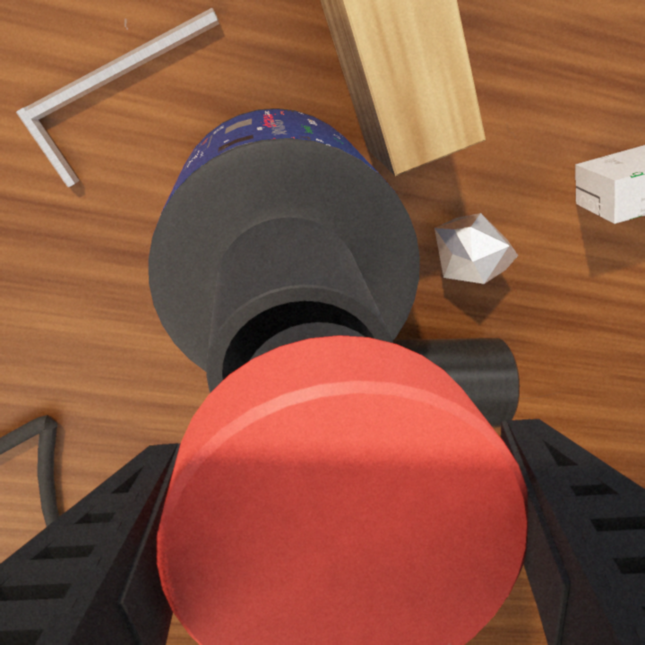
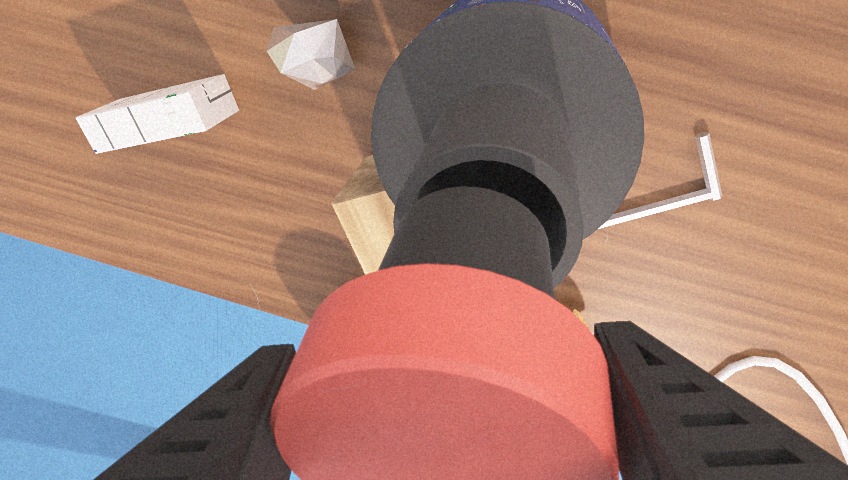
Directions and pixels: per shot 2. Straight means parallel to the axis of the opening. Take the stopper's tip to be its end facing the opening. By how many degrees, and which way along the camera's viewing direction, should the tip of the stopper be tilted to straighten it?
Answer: 9° away from the camera

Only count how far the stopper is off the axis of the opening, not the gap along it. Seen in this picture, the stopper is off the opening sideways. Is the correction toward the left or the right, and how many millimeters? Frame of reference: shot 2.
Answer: Toward the right, 2.2 mm

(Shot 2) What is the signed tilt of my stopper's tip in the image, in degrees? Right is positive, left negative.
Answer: -2°
